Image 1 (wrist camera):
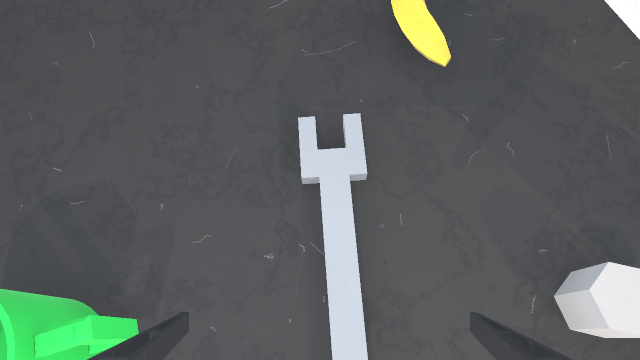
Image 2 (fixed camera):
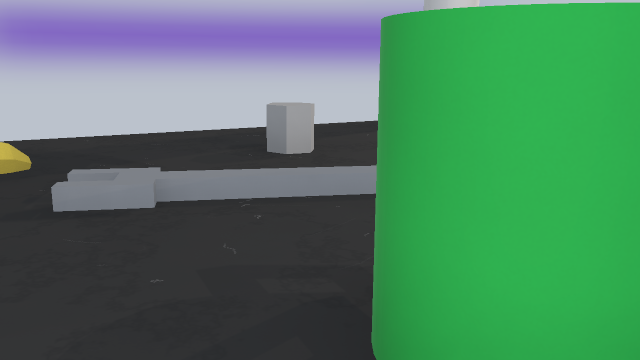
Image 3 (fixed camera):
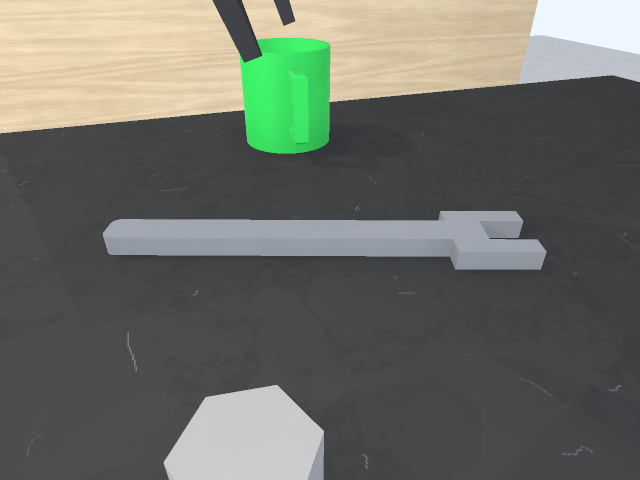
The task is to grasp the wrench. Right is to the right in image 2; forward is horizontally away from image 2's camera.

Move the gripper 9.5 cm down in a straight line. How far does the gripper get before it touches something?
All the way
